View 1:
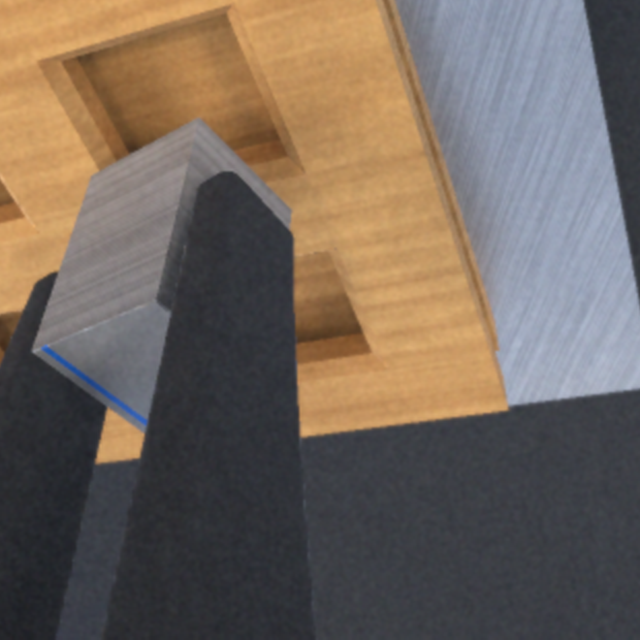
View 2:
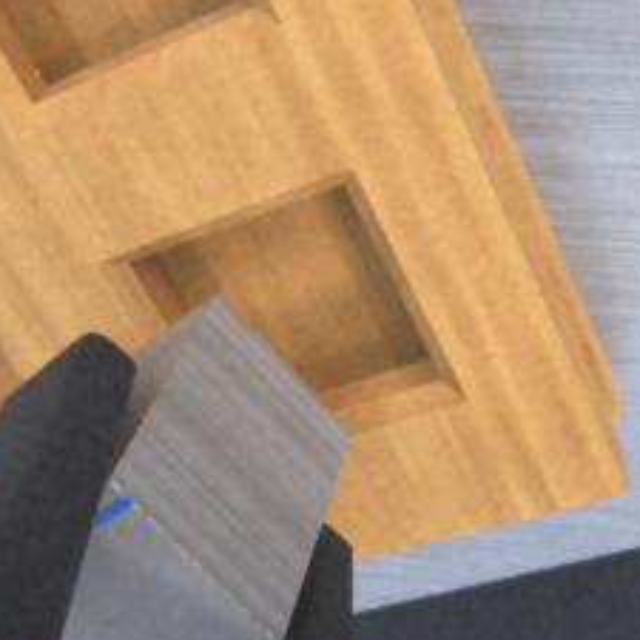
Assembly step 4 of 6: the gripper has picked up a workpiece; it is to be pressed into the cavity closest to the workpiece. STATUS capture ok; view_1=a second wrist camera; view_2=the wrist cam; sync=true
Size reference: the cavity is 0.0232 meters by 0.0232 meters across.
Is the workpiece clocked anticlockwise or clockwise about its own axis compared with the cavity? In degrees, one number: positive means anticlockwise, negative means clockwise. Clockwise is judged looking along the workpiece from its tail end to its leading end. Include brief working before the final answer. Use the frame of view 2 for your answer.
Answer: Across its leading end, its midline runs from [150, 340] to [282, 474]
Matched to the cavity, that would run from [172, 329] to [259, 483]
So it's rolled about 17° anticlockwise
So: +17
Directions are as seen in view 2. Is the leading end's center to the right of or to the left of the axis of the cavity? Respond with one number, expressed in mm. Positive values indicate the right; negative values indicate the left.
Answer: -3.9
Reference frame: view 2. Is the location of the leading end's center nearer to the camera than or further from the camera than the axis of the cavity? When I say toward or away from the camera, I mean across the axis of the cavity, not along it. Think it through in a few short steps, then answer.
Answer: View 2: leading end at [217, 408], cavity at [283, 332]
View 1: leading end at [191, 191], cavity at [174, 118]
Let g be the gap along the axis, d the offset away from view 2's camera, and s the offset to the right in view 2
s ≈ -3.9 mm
In view 2 it looks 8.5 mm out along the axis: 0.57 g + 0.82 d + 0.02 s = 8.5
In view 1 it looks 4.4 mm across the axis (right is positive): 0.99 d + 0.1 s = 4.4
Solving: g = 8.1 mm, d = 4.8 mm
So: Further
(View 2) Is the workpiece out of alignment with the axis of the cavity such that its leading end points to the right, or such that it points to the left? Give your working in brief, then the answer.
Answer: Leading end at [217, 408]
20 mm back along its center line: [147, 549]
If it were straight, that would be at [169, 556]
The difference has a component of 23.0 px to the left
At about 12.37 px/mm, that's 23.0 / 12.37 = 1.9 mm
Its tail end leans asin(1.9 / 20) = 5° that way, so its leading end points to the right
So: Right
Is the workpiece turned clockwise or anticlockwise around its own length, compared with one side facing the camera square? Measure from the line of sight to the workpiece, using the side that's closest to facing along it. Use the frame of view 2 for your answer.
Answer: Clockwise
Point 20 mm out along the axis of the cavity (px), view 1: [147, 222]
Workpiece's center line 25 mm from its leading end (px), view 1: [153, 356]
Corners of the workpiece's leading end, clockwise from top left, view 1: [91, 174], [199, 116], [292, 208], [184, 256]
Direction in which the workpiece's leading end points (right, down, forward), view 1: [0.15, -0.68, 0.72]
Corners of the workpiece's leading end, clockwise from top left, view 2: [88, 386], [217, 290], [353, 431], [217, 514]
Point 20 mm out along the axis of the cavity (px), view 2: [246, 463]
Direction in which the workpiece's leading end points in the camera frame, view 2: [0.26, -0.51, 0.82]
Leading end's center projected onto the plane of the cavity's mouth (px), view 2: [233, 359]
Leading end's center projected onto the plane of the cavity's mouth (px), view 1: [199, 152]
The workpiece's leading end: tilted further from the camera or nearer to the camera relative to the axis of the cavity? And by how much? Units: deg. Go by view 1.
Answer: Nearer, 5 degrees
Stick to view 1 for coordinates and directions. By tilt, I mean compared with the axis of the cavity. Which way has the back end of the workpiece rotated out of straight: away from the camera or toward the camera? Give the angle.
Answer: Away from the camera, 5°
